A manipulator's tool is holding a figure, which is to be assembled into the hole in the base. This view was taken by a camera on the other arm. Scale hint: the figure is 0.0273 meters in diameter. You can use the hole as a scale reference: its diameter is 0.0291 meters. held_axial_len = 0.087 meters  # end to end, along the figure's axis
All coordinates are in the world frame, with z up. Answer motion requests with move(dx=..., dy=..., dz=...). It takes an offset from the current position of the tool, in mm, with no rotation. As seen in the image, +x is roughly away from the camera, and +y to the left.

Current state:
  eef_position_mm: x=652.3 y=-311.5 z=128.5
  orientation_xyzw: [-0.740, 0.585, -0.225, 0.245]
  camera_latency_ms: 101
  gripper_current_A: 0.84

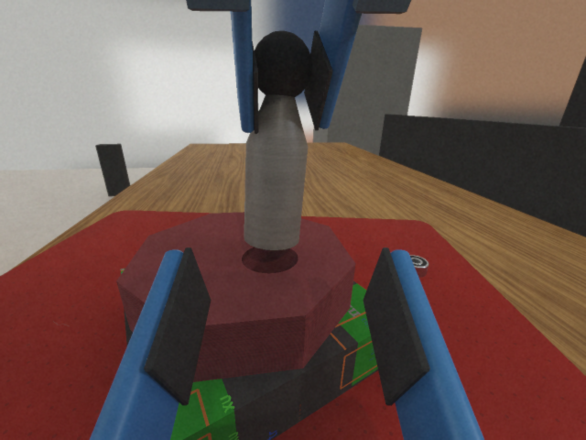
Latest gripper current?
0.84 A
